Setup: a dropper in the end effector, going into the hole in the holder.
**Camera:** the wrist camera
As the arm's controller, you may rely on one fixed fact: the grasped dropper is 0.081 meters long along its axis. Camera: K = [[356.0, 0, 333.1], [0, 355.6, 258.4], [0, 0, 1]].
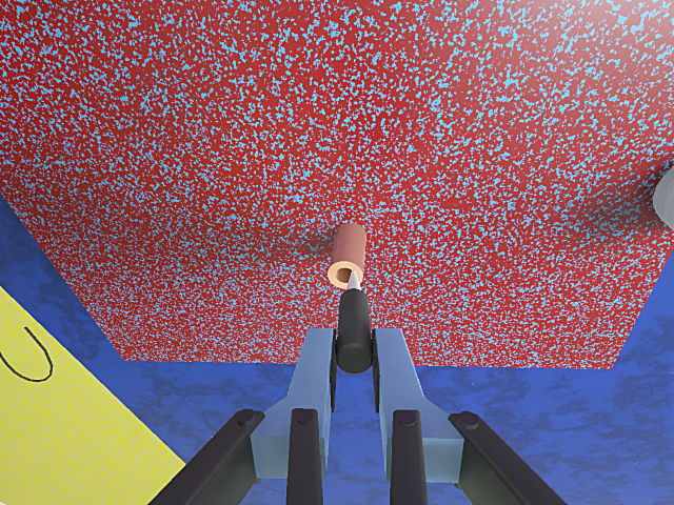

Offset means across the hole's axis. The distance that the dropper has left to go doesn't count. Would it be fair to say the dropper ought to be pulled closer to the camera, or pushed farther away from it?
pushed

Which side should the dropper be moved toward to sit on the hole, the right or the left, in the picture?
left

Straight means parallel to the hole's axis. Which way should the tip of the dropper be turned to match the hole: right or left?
Right

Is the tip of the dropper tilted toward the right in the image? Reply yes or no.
no

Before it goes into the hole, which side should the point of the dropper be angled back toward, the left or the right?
It should be angled back toward the right.

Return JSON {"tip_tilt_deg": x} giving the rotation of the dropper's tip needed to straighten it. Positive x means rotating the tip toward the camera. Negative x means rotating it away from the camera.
{"tip_tilt_deg": 16}

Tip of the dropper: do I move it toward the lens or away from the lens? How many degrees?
Toward the lens, 16°

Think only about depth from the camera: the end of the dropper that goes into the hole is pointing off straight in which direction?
Away from the camera
